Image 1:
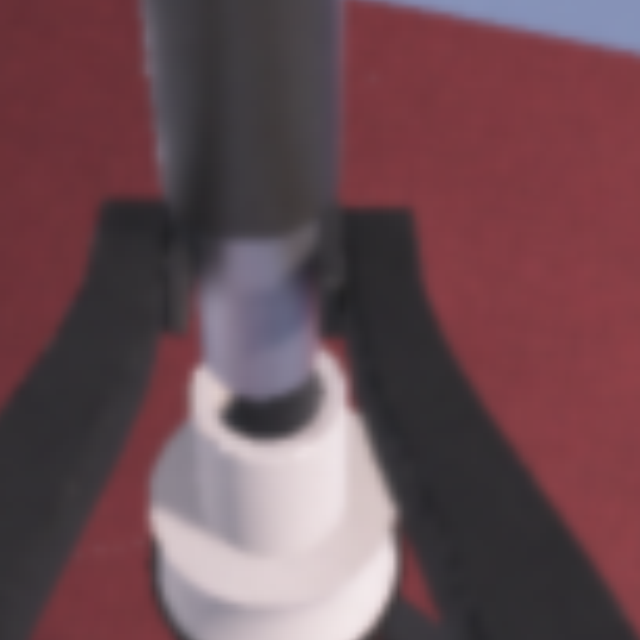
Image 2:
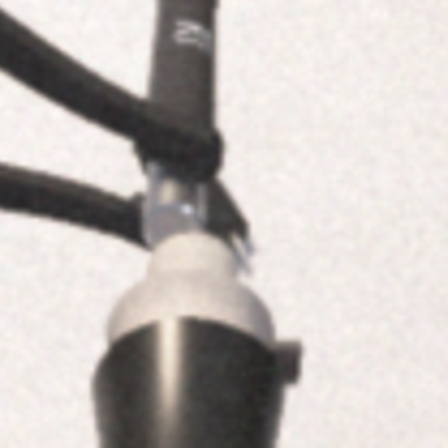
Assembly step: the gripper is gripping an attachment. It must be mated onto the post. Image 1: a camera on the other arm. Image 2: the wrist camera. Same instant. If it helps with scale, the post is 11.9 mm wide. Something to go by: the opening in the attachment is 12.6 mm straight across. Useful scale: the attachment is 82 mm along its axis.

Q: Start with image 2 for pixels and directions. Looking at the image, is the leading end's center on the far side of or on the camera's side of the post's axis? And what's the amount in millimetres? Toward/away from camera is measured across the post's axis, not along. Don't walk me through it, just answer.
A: 0.3 mm to the far side

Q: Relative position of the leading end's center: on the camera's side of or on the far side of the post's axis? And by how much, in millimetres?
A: 0.3 mm to the far side

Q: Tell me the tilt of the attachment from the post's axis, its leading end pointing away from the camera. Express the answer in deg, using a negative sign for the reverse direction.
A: 0
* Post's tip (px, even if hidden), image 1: (261, 354)
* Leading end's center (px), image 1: (267, 393)
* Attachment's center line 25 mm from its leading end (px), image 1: (274, 513)
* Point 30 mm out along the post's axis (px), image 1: (270, 508)
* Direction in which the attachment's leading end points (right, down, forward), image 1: [-0.01, -0.72, -0.70]
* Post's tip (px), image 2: (173, 231)
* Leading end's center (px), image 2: (193, 271)
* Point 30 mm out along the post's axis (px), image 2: (168, 324)
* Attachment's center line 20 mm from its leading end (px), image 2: (190, 336)
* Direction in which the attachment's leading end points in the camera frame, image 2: [-0.01, -0.61, 0.79]
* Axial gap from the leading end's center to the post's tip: 12.9 mm
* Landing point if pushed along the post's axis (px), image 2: (194, 233)
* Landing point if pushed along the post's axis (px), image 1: (264, 322)

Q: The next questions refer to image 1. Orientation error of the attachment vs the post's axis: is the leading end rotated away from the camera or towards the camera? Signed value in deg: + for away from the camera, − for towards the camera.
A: 0
